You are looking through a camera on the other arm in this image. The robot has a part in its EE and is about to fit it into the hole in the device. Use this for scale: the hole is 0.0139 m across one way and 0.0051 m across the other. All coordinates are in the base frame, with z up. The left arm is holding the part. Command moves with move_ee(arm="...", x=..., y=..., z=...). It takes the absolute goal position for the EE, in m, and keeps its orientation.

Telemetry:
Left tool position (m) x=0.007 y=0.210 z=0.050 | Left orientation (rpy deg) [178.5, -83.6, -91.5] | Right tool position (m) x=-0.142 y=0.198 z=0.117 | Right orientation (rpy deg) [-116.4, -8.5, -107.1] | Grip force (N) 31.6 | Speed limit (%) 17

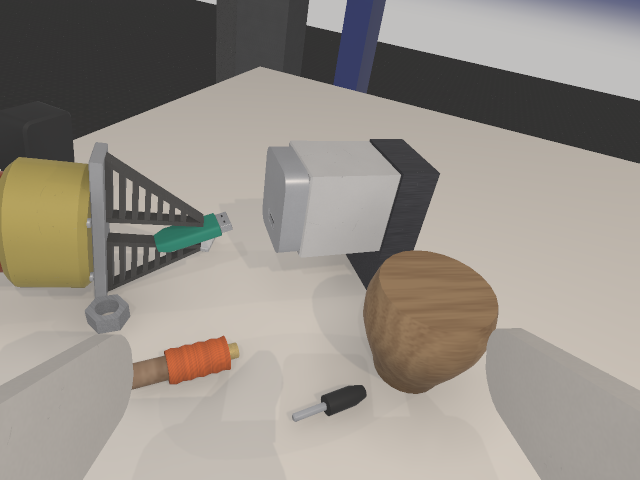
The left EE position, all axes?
x=0.007 y=0.210 z=0.050
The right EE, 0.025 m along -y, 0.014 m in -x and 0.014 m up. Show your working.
Now at x=-0.142 y=0.198 z=0.117
Move by x=-0.014 y=-0.025 z=0.014
x: -0.142 - 0.014 = -0.156
y: 0.198 - 0.025 = 0.173
z: 0.117 + 0.014 = 0.131
So: move_ee(arm="right", x=-0.156, y=0.173, z=0.131)
